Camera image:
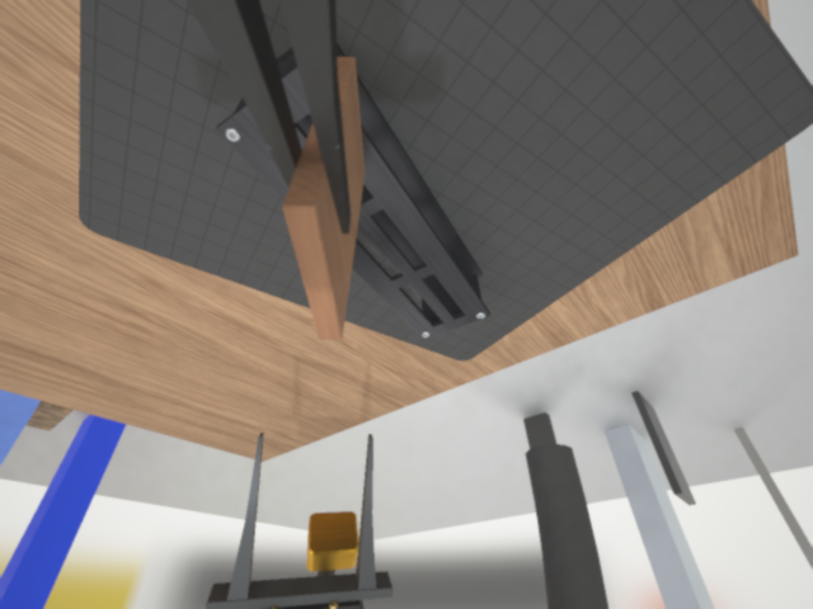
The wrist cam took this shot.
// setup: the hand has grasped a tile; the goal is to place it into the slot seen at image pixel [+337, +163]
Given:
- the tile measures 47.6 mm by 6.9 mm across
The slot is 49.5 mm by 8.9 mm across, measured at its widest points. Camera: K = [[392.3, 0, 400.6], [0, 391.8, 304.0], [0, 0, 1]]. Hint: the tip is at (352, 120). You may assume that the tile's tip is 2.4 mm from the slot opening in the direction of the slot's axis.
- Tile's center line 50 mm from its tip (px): (338, 184)
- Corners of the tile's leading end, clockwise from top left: (336, 57), (355, 57), (364, 172), (350, 172)
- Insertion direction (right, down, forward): [-0.01, -0.77, 0.64]
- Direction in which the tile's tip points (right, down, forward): [0.01, -0.75, 0.67]
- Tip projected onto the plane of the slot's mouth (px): (352, 118)
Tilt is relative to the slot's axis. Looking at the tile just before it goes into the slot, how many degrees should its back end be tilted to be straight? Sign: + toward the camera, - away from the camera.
-2.0°
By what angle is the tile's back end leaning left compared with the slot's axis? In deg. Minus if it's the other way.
1.7
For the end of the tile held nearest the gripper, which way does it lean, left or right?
left
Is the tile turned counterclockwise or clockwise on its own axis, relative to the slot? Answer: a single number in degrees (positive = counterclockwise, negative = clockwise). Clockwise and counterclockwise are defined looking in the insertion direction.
-30.3
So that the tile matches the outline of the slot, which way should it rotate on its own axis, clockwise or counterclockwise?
Counterclockwise
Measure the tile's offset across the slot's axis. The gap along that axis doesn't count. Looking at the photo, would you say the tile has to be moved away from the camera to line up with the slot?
Yes
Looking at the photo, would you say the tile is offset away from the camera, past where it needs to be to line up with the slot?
No
